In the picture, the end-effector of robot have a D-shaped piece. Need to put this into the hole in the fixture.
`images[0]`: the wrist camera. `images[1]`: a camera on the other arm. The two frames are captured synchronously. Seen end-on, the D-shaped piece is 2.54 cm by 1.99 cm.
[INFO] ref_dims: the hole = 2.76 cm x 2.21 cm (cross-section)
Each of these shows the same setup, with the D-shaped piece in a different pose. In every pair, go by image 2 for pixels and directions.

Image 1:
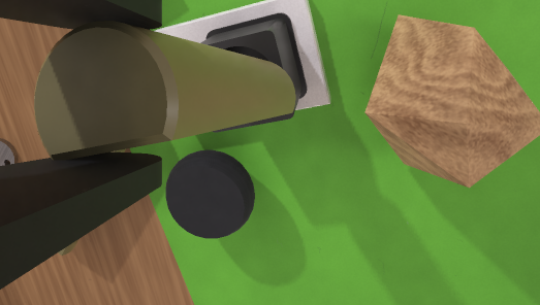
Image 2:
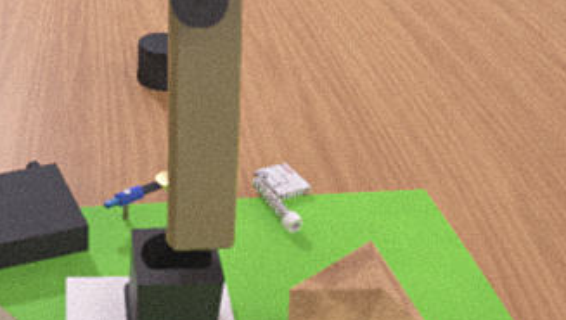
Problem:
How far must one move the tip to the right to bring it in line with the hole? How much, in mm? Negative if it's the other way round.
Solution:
-8
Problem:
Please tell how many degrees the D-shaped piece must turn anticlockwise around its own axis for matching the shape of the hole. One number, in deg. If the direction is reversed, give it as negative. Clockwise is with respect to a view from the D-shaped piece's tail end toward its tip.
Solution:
-0.1
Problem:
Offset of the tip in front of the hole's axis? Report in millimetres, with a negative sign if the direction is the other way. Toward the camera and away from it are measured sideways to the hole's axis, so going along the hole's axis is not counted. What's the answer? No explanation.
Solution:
2
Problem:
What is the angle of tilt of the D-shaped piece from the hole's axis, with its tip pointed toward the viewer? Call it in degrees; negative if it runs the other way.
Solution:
16.5

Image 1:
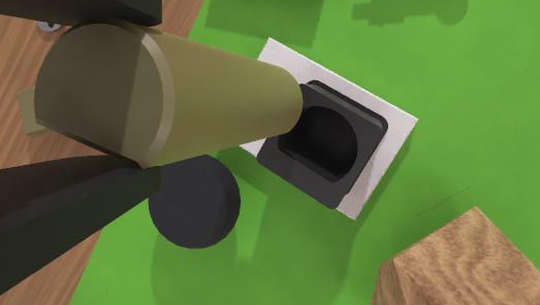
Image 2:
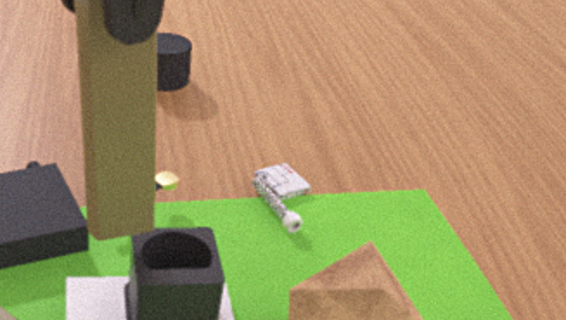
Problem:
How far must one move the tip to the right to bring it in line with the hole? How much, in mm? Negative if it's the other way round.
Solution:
22
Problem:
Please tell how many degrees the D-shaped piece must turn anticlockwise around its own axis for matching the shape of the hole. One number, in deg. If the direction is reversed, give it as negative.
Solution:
-12.1
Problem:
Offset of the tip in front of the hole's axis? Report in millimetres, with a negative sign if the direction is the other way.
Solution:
-3
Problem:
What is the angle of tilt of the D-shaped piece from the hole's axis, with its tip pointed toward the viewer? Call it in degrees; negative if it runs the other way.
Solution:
0.0

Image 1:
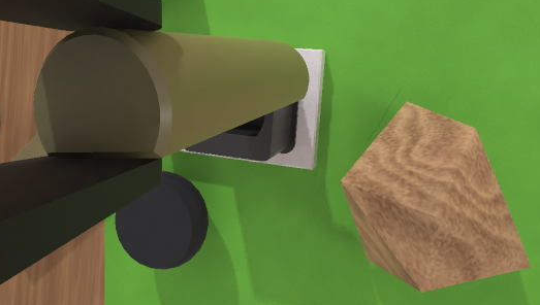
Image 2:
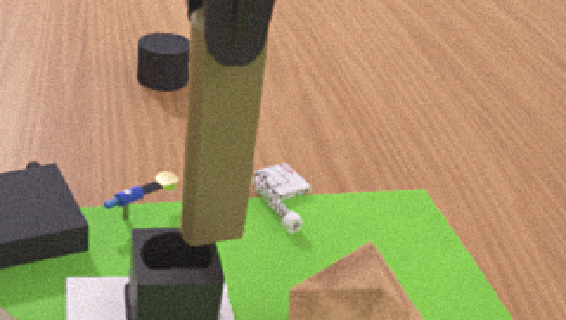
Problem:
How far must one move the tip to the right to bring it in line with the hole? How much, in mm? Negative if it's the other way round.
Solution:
-13
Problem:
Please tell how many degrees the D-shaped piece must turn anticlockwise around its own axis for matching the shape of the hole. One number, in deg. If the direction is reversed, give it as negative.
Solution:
-8.3
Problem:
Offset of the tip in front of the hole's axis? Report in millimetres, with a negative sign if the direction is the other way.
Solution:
-15
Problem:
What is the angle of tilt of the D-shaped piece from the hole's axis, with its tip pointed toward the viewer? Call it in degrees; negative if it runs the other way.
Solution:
-3.6
